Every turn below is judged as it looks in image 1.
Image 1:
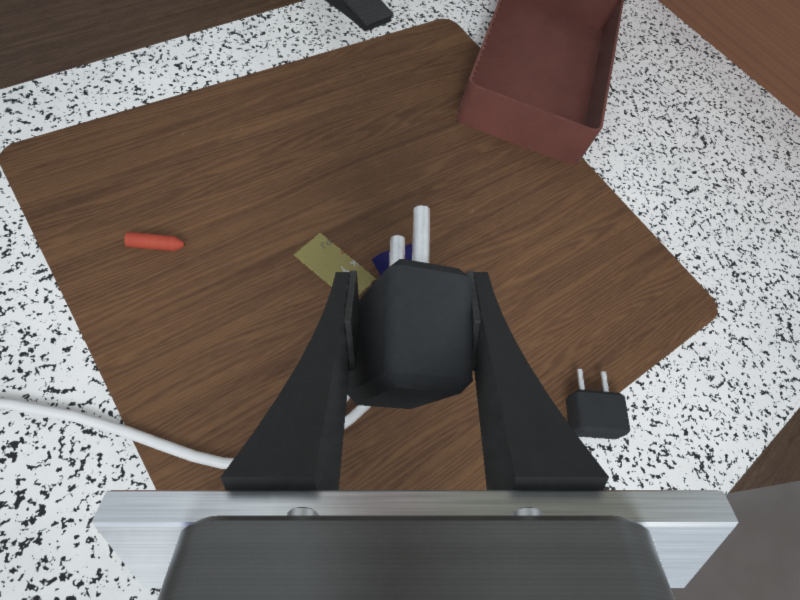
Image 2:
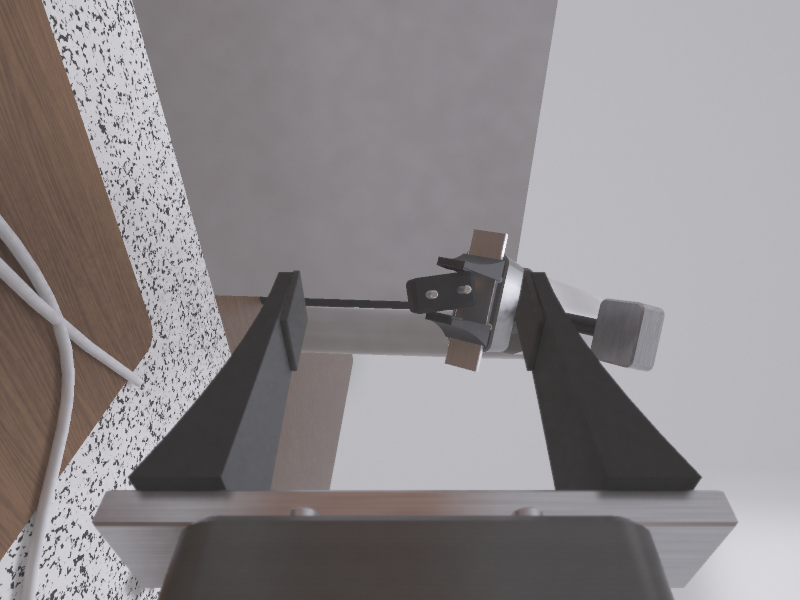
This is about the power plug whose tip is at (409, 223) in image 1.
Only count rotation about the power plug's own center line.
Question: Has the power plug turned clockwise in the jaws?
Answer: Yes
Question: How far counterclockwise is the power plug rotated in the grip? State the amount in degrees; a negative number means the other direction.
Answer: -20
